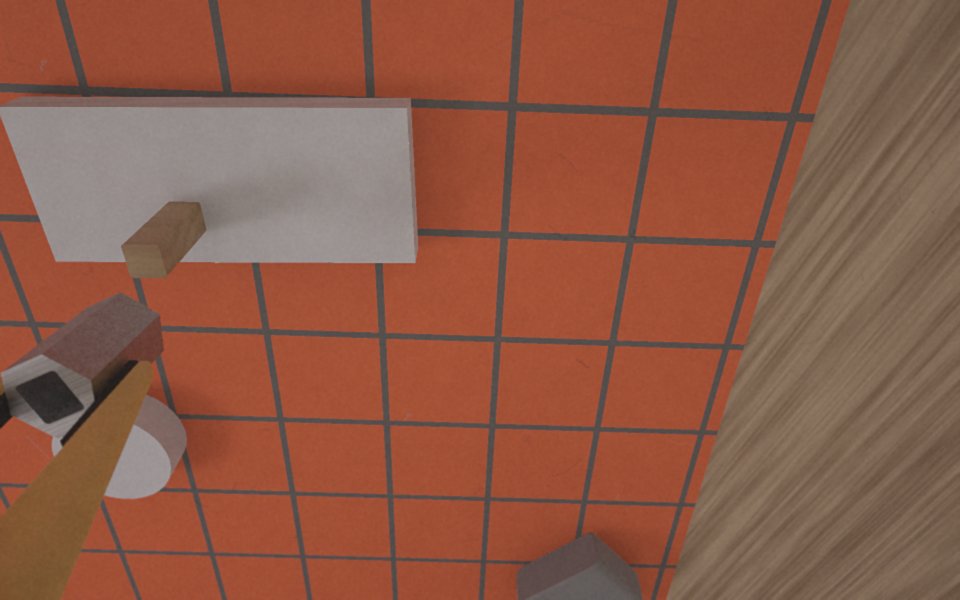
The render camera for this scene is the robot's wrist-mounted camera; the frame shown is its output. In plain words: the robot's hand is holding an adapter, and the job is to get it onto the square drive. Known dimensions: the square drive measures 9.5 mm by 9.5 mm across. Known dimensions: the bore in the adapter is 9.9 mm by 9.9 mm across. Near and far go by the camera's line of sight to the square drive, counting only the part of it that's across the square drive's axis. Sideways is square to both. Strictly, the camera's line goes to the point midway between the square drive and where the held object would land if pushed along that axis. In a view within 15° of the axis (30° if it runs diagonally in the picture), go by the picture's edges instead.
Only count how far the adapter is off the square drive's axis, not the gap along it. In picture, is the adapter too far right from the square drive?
Yes
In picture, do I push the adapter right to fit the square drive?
No
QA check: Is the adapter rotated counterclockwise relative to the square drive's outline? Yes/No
Yes
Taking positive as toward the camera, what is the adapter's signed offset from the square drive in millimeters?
-7.4 mm
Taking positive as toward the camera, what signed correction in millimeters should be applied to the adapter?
+7.4 mm
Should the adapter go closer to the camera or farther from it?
Closer
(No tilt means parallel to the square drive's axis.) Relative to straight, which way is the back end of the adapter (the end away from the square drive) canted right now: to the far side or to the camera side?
Camera side
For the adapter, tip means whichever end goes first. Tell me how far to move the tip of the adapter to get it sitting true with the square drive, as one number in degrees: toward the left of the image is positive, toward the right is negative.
5°
